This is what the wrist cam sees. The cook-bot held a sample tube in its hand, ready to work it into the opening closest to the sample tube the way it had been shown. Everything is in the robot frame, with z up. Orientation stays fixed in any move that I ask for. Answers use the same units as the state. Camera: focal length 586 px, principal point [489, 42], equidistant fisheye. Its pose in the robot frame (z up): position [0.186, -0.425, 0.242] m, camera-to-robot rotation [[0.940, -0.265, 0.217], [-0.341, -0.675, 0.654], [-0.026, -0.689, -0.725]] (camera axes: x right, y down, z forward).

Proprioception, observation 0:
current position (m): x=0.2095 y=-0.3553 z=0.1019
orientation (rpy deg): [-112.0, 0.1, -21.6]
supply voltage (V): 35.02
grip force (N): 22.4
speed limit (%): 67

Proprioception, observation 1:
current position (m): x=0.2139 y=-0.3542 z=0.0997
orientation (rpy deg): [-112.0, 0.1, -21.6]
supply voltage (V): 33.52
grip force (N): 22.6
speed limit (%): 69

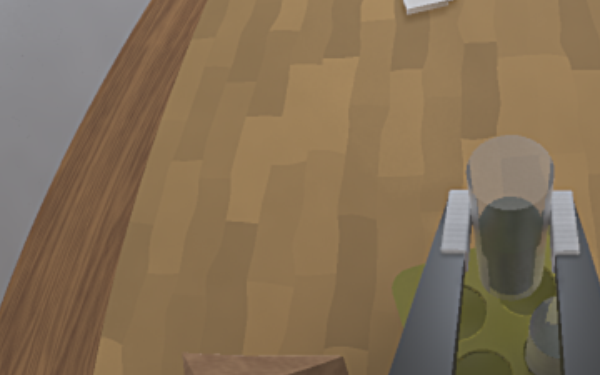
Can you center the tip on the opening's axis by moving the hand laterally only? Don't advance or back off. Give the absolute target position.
x=0.2212 y=-0.3520 z=0.0997
